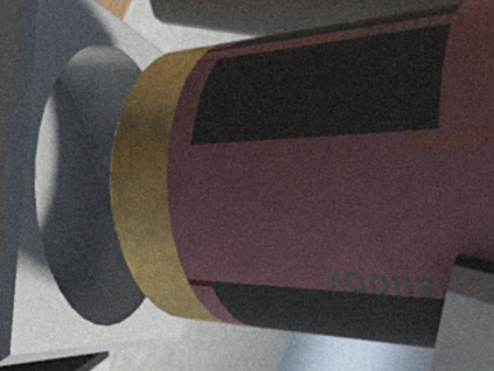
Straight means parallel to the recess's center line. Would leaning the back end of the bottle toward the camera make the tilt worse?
Yes

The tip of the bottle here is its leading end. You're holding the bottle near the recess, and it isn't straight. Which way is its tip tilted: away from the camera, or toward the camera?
away

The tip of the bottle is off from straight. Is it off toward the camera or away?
away

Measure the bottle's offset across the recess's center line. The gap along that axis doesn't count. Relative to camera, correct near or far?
Near
